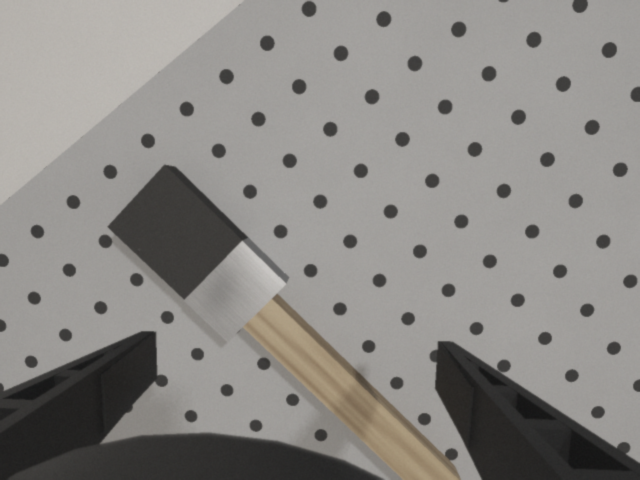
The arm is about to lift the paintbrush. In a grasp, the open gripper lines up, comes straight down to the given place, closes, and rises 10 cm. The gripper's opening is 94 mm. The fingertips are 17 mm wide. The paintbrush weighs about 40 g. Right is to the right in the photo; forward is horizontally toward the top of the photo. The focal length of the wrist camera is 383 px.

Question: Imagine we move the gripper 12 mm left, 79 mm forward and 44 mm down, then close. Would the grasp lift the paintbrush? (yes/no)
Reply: no

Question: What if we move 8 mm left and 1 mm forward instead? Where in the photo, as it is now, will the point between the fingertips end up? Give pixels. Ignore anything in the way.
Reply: [271, 357]

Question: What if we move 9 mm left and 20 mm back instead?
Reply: [269, 414]

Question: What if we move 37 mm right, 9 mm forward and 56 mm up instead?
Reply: [464, 446]

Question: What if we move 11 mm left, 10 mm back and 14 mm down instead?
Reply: [269, 369]

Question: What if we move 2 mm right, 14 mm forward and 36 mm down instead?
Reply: [308, 292]

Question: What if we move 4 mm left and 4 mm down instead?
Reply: [285, 354]

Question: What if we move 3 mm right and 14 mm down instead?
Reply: [305, 342]

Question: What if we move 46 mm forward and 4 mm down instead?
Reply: [295, 223]
